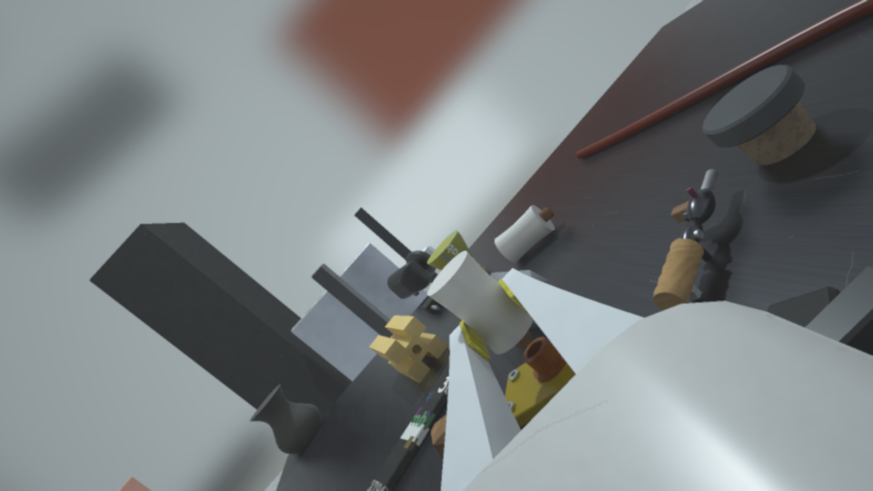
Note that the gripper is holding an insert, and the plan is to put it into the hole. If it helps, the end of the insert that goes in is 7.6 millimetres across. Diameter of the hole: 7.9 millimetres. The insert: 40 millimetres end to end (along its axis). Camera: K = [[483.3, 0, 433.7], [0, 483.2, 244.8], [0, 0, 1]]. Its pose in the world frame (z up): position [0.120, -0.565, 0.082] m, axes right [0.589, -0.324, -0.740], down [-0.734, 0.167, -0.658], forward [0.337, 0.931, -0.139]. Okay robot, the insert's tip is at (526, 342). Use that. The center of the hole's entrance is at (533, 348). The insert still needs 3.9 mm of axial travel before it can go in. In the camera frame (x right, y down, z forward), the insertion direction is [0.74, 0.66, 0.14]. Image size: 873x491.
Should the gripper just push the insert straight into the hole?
Yes. It's lined up and straight, so guide it straight in.
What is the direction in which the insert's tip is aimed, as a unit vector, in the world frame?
[0.01, 0.00, -1.00]
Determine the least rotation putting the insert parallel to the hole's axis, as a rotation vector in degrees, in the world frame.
[0, 0, 0]
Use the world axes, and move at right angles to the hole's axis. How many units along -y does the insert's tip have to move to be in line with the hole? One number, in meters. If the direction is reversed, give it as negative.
0.0000
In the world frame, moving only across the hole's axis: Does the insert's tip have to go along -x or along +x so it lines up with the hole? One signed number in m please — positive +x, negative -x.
0.0000
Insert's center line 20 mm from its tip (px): (487, 308)
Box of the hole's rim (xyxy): [526, 340, 541, 357]
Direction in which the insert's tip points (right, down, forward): [0.74, 0.65, 0.14]
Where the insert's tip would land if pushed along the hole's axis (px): (533, 348)
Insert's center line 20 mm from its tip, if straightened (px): (487, 308)
